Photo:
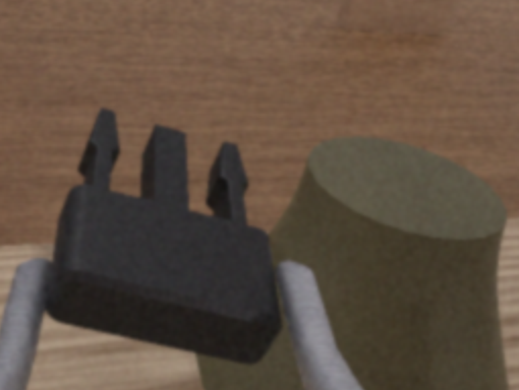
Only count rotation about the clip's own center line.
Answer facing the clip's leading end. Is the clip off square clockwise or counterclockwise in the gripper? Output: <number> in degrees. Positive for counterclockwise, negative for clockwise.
17
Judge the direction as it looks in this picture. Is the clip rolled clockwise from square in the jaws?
Yes
